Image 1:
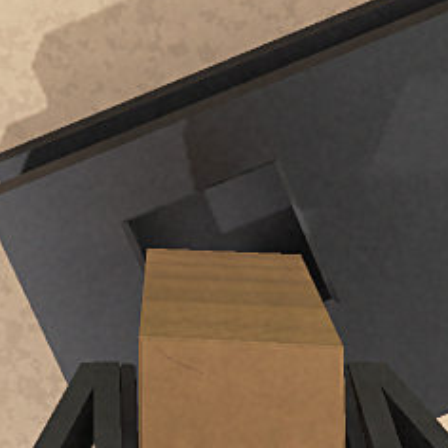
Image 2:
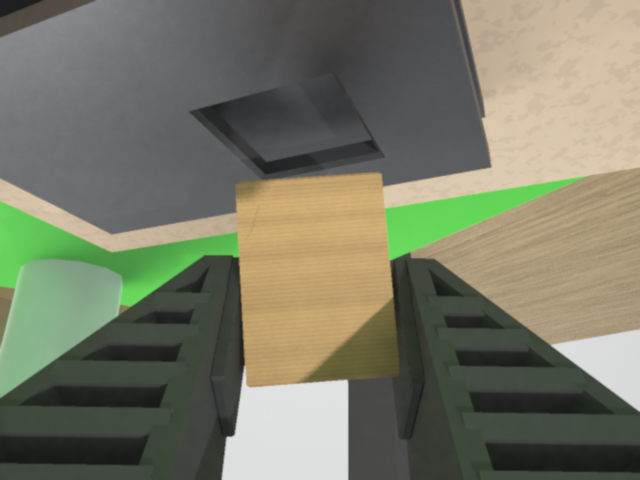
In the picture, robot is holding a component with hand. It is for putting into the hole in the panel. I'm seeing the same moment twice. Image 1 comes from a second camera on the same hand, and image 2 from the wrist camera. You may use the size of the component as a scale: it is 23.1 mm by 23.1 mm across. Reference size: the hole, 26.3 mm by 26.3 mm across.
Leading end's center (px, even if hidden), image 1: x=223, y=331
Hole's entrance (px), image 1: x=231, y=263
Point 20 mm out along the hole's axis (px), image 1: x=254, y=347
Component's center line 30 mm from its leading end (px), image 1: x=240, y=444
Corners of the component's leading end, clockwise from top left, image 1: x=149, y=250, x=297, y=256, x=300, y=414, x=149, y=405
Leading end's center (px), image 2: x=308, y=192
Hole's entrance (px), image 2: x=293, y=136
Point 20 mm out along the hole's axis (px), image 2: x=289, y=231
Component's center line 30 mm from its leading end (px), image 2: x=321, y=364
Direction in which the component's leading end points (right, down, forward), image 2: [-0.08, -0.99, 0.14]
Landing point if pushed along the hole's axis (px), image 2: x=310, y=129
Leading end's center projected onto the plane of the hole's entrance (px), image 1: x=211, y=276
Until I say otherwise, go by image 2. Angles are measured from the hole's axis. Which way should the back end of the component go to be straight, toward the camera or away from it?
Toward the camera, by 13.8°.
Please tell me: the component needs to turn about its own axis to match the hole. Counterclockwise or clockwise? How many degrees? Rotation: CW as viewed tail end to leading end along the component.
Counterclockwise, 23.2°
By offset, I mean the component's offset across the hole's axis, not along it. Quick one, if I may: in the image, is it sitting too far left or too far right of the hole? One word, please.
right
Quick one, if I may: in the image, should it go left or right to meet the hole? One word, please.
left
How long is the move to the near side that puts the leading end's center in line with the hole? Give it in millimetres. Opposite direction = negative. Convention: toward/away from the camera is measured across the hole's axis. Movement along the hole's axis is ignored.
-2.4
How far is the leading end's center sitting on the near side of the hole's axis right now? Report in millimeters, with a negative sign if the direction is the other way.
+2.4
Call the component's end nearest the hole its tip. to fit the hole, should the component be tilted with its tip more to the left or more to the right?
right
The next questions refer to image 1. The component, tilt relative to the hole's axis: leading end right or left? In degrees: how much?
Right, 1.6°
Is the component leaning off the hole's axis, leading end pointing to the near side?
No
